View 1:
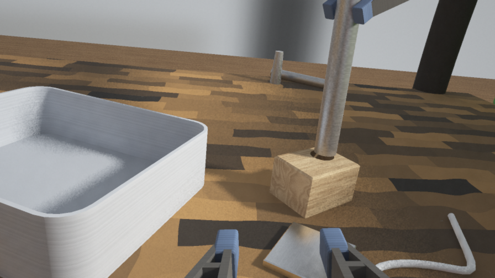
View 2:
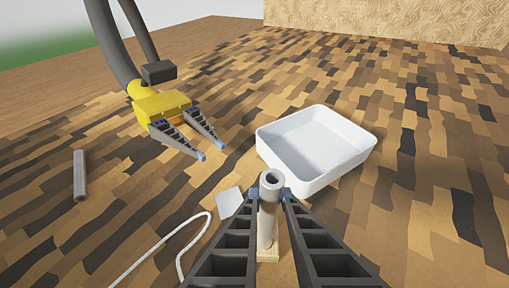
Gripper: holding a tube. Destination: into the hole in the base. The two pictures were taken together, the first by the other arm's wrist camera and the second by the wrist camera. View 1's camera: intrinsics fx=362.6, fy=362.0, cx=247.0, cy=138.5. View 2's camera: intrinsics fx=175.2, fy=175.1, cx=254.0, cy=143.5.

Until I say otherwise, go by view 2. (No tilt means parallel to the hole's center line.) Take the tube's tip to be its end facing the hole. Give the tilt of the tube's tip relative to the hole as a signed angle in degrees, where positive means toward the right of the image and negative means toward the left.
-2°

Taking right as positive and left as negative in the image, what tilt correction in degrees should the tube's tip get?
2°

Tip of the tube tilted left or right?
Left
